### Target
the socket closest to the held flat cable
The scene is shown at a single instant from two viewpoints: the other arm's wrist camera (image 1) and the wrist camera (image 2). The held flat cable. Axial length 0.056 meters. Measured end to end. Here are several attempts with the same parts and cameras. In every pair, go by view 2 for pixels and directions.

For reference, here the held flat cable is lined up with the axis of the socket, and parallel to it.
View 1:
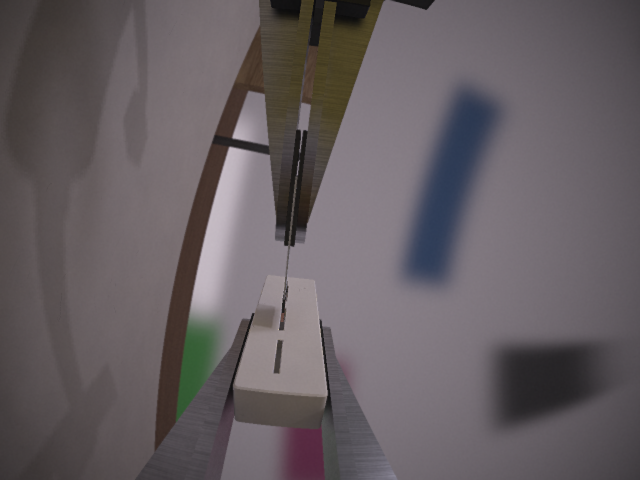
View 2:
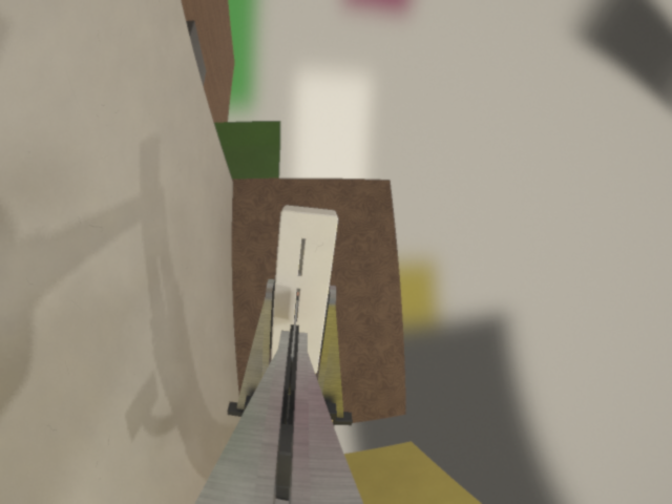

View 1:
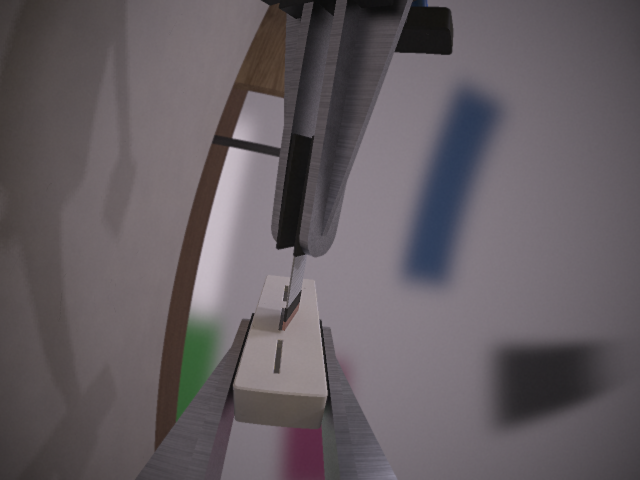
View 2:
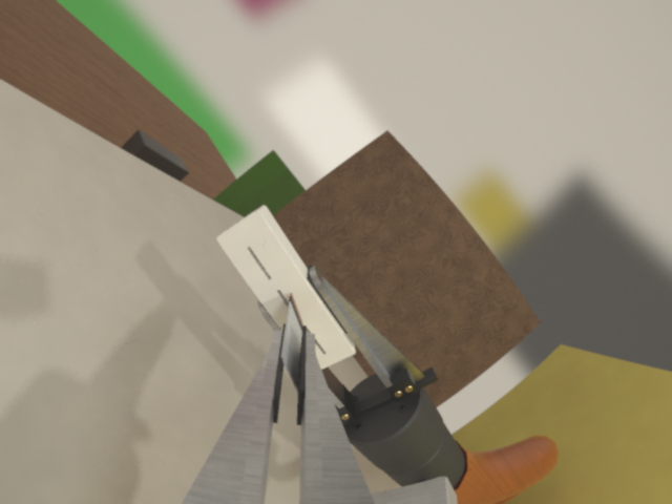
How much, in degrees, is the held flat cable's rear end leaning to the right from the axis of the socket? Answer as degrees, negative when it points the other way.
3

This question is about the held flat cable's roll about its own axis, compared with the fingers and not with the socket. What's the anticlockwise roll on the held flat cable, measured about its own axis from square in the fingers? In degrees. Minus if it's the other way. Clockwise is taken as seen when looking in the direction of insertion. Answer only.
23

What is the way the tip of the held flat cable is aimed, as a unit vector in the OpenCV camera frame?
[-0.05, -0.30, 0.95]
